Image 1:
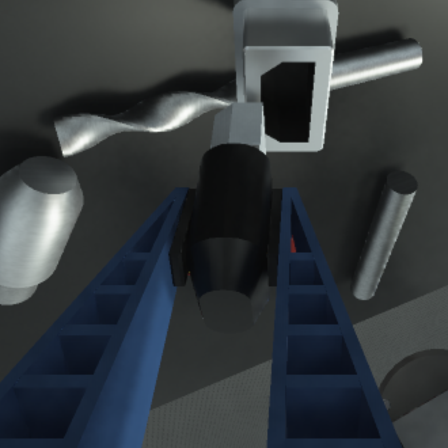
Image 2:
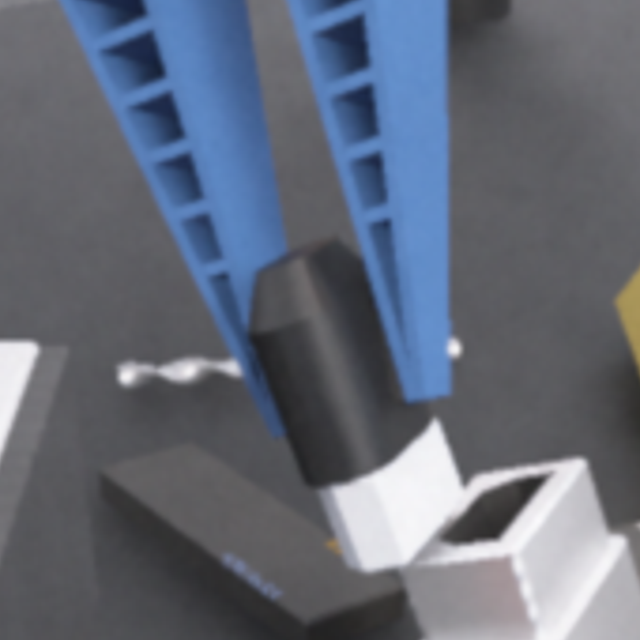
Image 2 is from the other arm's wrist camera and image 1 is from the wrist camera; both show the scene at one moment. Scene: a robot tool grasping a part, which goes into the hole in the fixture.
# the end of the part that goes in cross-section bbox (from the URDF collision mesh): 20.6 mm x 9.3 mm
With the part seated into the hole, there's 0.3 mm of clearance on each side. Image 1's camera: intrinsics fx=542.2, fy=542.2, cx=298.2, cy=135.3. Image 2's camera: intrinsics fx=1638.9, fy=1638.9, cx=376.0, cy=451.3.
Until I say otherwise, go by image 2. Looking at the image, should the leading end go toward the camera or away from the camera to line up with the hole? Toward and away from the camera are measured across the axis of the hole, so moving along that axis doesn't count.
away
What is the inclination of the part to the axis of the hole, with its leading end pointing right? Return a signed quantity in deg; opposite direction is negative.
1.4
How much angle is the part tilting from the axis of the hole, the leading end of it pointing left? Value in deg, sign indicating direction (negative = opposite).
-1.4
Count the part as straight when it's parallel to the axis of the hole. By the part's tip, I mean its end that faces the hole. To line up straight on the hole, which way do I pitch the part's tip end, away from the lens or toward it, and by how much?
Away from the lens, 2.4°
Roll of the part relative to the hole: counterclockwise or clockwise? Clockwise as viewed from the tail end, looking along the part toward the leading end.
counterclockwise
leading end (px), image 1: [242, 140]
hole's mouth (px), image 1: [286, 105]
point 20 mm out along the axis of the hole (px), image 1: [290, 187]
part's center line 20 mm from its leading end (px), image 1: [235, 221]
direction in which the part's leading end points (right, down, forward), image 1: [-0.01, -0.71, 0.71]
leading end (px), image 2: [403, 537]
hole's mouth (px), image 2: [494, 509]
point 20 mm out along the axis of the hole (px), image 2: [445, 360]
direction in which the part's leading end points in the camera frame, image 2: [0.34, 0.91, 0.23]
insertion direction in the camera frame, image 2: [0.32, 0.91, 0.27]
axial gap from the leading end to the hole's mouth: 1.4 mm
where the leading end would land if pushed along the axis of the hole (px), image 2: [407, 547]
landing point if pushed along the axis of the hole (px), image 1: [242, 135]
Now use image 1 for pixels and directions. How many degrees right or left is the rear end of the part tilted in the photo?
2.4° left.
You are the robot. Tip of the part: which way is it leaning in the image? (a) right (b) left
a
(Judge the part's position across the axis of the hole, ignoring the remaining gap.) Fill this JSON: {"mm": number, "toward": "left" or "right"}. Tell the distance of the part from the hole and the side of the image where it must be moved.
{"mm": 8.8, "toward": "right"}
